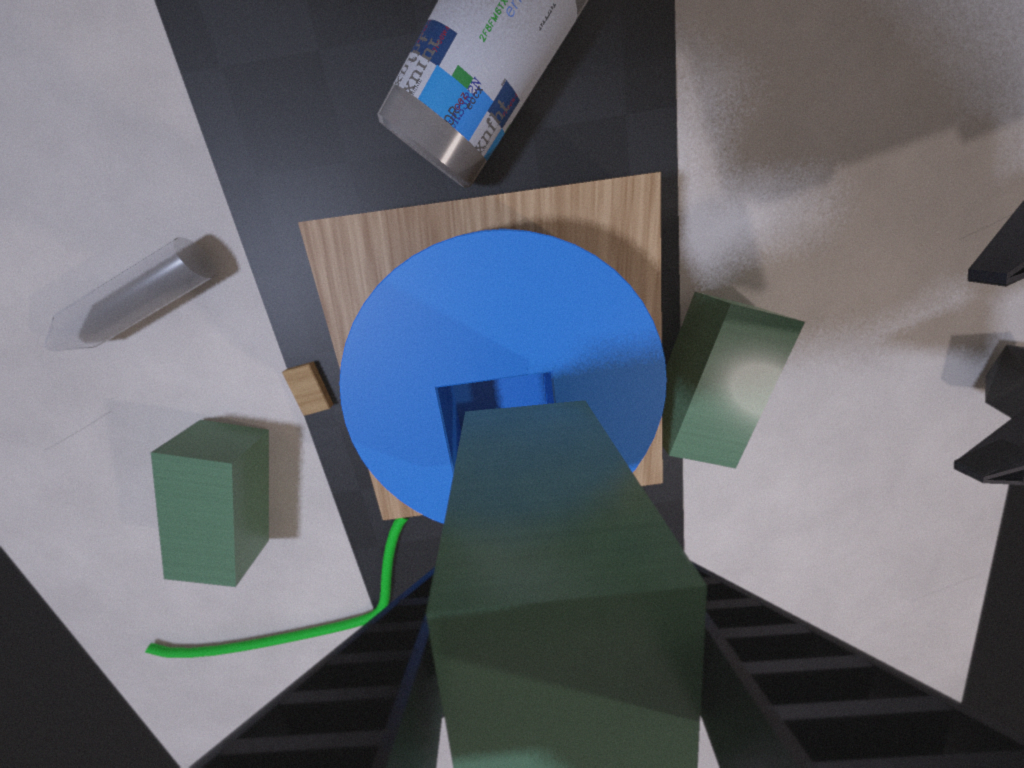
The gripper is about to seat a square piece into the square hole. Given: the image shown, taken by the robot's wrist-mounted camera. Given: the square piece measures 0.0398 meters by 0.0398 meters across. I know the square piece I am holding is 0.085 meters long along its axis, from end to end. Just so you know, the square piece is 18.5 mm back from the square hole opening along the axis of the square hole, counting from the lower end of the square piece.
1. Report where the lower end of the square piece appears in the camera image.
(529, 460)

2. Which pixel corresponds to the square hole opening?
(501, 431)

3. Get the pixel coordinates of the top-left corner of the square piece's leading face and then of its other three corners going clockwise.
(465, 411), (585, 400), (589, 505), (478, 516)

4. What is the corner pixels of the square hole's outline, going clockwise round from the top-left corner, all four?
(436, 388), (550, 372), (561, 471), (456, 485)

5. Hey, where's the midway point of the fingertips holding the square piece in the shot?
(552, 574)

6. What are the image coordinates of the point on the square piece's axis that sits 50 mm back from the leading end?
(547, 556)

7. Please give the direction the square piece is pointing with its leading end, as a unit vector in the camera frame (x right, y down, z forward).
[-0.04, -0.27, 0.96]

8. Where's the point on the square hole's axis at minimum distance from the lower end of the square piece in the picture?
(502, 456)

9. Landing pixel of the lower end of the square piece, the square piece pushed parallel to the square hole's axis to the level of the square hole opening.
(526, 435)

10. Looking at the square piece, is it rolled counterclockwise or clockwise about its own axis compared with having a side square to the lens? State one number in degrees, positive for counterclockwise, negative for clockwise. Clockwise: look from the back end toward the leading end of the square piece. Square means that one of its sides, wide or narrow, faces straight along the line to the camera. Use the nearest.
-5

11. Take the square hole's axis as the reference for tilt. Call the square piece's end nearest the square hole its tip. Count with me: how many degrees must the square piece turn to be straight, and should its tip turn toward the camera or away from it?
4 degrees, toward the camera.

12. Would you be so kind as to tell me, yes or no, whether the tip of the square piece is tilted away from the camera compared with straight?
Yes

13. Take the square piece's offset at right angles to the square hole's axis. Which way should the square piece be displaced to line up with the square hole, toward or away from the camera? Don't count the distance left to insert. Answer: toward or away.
toward
